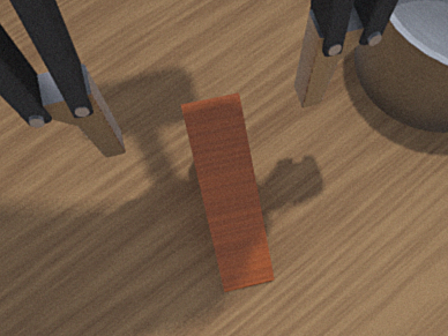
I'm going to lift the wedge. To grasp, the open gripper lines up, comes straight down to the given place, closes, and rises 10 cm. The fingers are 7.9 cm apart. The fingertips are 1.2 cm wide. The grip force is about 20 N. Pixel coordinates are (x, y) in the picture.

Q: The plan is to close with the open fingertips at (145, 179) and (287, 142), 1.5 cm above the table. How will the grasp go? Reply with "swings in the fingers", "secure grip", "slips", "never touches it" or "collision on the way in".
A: secure grip
